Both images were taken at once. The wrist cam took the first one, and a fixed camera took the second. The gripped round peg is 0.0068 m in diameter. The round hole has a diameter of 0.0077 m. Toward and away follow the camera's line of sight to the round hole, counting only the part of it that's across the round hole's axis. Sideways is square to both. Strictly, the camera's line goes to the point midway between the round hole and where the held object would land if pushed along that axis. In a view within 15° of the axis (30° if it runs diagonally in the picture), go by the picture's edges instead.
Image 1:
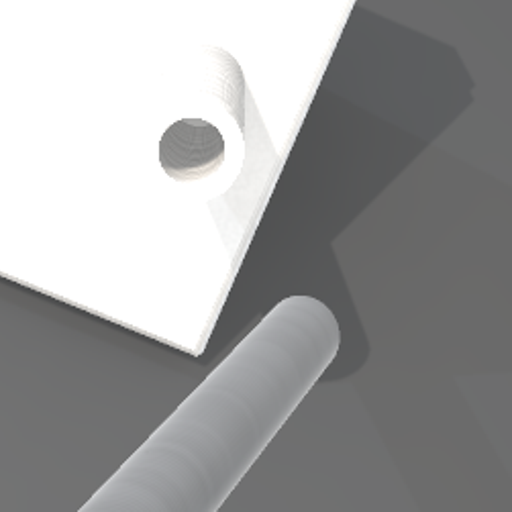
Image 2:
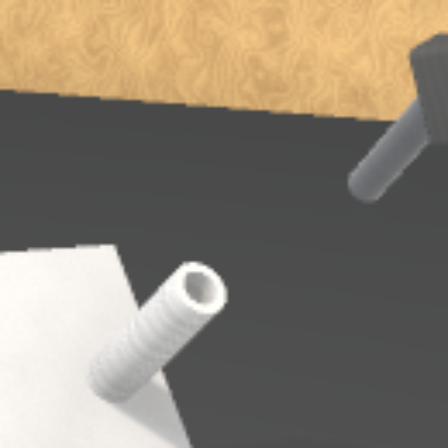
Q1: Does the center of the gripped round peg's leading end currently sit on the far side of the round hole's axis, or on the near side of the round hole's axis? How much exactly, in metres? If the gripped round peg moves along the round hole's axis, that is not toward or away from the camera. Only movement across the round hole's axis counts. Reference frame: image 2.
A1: Far side, 0.0106 m
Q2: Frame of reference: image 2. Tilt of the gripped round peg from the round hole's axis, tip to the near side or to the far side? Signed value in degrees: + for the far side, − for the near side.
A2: 18
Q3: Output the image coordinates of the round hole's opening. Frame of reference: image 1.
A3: [191, 150]
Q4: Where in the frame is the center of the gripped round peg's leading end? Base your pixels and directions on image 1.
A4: [305, 331]
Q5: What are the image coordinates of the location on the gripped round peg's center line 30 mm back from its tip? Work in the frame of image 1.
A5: [186, 469]
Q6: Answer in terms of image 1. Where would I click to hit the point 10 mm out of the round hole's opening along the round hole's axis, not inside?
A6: [188, 172]
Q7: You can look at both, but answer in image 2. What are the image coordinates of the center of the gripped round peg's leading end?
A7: [363, 187]
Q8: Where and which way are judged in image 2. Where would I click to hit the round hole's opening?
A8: [200, 287]
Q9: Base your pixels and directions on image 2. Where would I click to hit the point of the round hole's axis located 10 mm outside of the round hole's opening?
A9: [224, 262]
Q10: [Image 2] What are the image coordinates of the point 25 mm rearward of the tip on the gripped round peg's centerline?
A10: [414, 129]
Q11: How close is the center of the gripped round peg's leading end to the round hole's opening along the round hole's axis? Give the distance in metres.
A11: 0.0397 m
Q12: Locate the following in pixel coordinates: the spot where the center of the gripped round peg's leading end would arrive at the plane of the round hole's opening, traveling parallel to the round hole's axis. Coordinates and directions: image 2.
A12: [256, 291]
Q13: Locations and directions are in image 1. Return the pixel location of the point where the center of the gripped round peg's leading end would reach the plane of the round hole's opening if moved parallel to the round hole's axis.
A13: [292, 212]
